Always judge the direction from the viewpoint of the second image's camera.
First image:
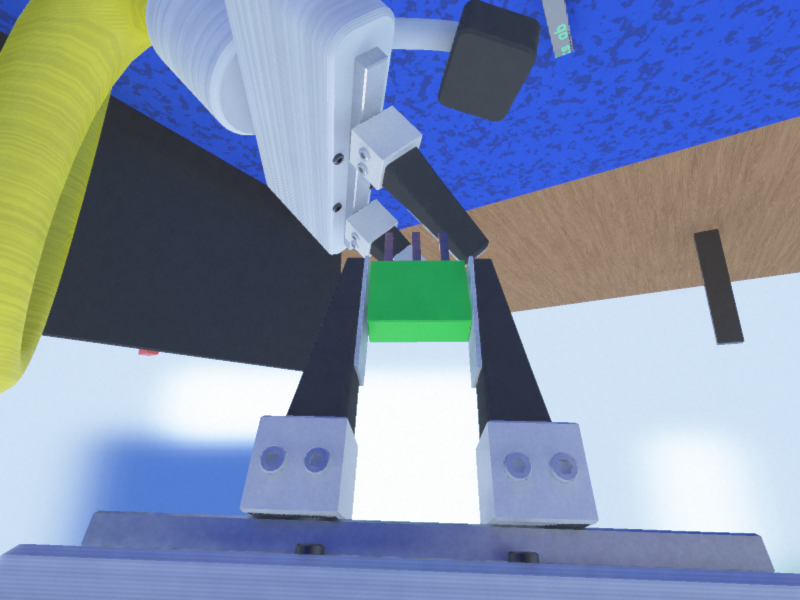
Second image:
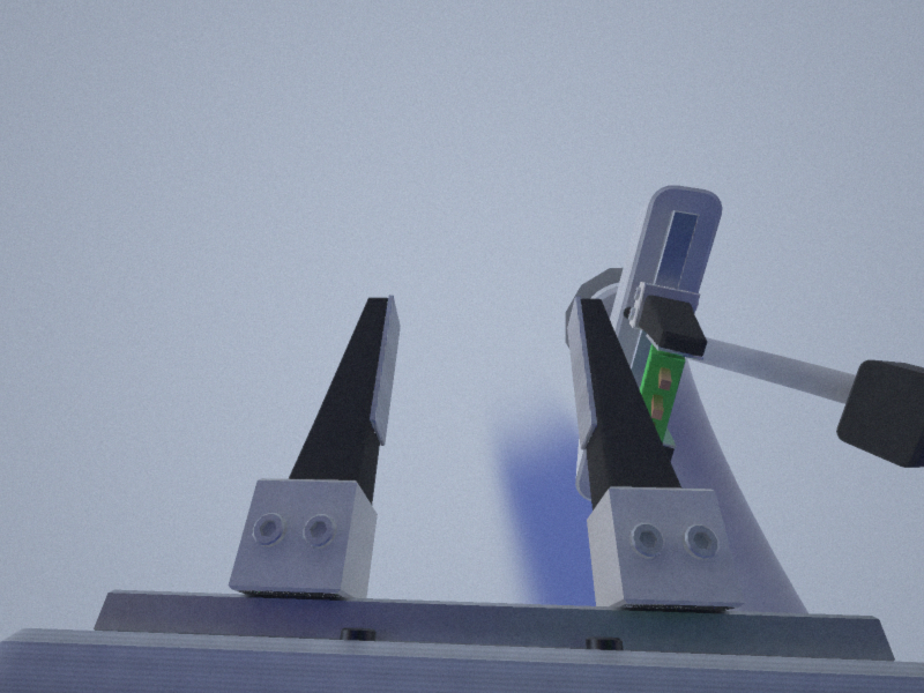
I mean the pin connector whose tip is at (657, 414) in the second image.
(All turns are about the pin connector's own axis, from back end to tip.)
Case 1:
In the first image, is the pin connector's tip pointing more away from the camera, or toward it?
Away
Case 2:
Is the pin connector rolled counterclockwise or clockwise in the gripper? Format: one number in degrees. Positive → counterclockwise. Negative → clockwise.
1
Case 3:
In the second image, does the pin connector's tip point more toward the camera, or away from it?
Toward
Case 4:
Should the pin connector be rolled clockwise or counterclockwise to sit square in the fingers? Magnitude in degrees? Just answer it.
1° clockwise
